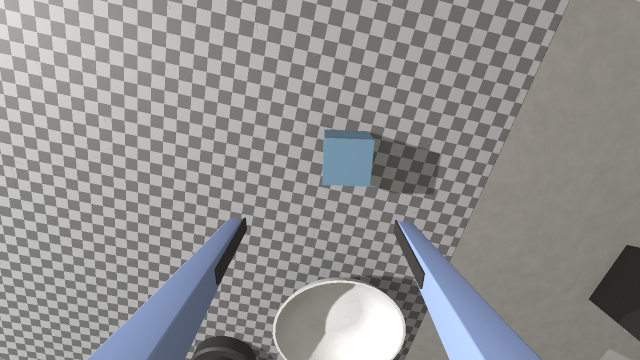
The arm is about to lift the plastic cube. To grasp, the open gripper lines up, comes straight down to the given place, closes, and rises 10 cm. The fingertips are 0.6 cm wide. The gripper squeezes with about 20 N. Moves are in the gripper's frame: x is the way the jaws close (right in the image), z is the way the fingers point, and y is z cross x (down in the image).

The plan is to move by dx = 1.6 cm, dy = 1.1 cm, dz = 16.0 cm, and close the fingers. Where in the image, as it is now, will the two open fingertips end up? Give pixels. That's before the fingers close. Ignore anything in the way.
(305, 155) and (370, 156)

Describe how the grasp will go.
It's held firmly, and lifts cleanly.
